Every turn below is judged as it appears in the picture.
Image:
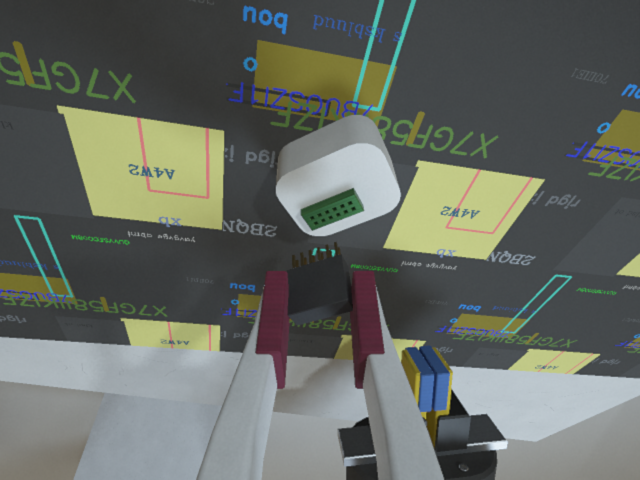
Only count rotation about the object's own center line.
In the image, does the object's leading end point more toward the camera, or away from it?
away

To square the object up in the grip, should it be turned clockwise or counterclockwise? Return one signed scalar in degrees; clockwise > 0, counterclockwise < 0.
21

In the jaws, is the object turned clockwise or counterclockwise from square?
counterclockwise
